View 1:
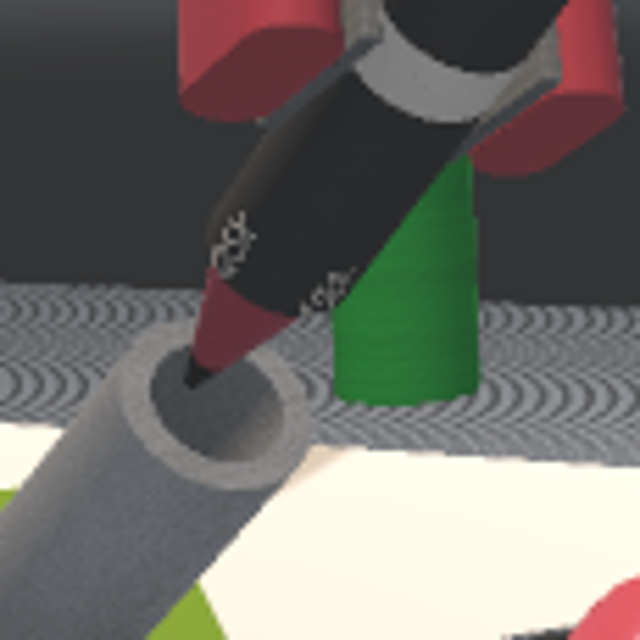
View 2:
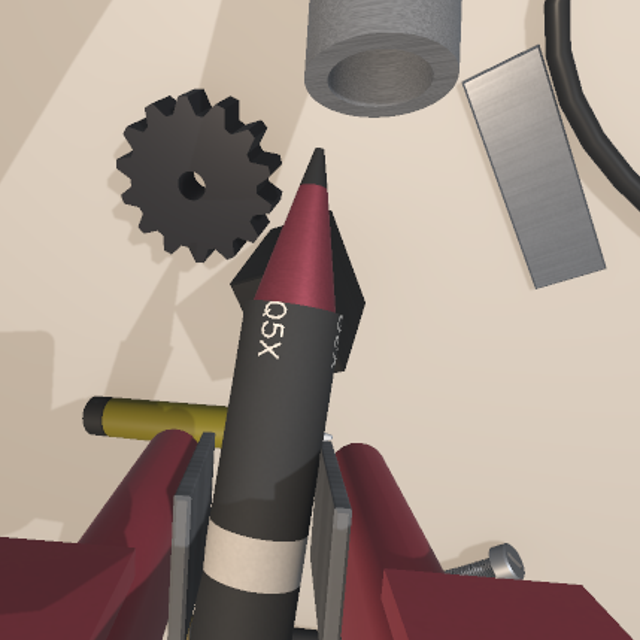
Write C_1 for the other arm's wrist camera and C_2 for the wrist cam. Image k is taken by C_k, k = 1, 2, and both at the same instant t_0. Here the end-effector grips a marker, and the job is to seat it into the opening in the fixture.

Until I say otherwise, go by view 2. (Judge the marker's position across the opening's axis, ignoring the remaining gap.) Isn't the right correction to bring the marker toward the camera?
Yes

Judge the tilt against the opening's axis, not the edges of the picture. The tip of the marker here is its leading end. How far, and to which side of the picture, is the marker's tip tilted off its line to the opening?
6° to the right

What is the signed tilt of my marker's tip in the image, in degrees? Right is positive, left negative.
6°

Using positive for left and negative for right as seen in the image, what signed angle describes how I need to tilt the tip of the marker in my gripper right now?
6°

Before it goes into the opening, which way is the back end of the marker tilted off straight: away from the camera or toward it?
The back end is tilted 2° away from the camera.

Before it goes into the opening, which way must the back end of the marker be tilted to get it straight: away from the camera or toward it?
The back end must be tilted 2° toward the camera.

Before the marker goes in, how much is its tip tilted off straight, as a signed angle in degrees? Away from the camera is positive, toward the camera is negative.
-2°

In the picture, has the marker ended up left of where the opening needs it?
Yes

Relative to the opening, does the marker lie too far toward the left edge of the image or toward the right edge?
It lies too far toward the left edge.

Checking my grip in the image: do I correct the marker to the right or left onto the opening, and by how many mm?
Right, 10 mm
